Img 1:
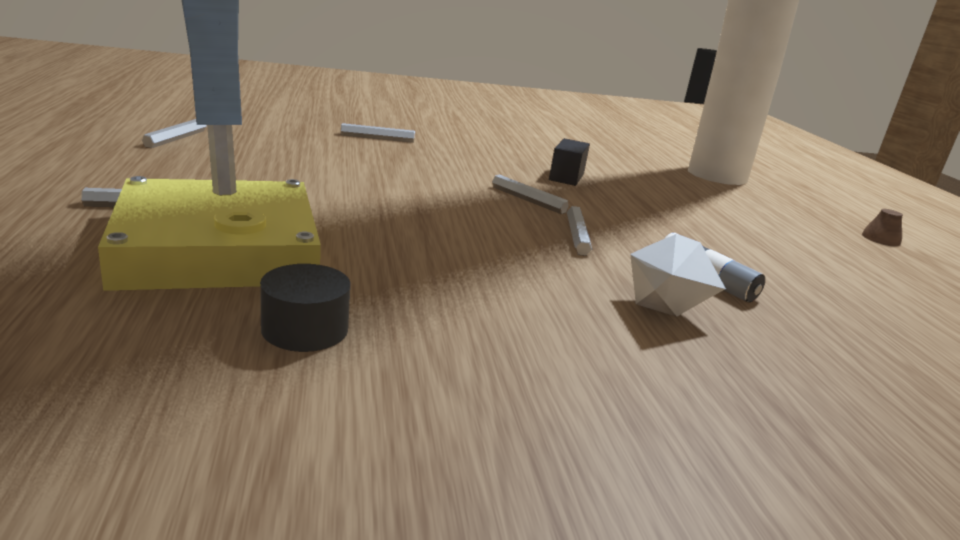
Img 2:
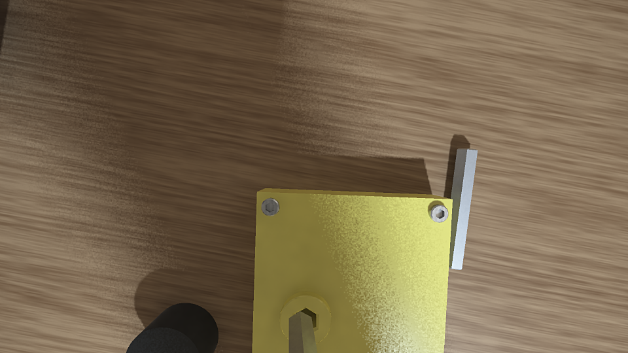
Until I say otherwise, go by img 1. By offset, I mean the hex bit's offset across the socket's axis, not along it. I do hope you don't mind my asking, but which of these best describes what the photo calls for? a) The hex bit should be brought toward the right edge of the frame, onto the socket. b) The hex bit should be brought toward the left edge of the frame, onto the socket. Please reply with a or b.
a
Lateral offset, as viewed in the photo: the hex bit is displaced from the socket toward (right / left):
Left
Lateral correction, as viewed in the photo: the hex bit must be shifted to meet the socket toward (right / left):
Right
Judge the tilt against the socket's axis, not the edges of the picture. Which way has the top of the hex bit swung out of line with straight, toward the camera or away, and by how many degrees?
Away from the camera, 5.6°
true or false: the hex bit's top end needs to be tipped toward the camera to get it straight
true
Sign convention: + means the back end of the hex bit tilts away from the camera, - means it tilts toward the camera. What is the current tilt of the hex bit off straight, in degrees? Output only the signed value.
+5.6
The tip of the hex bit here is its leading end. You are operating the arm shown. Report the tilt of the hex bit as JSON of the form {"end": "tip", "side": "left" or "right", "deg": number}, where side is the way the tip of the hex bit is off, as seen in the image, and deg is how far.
{"end": "tip", "side": "right", "deg": 2.3}
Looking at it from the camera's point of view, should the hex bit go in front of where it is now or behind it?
behind
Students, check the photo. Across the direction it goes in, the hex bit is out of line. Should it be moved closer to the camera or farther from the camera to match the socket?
Farther
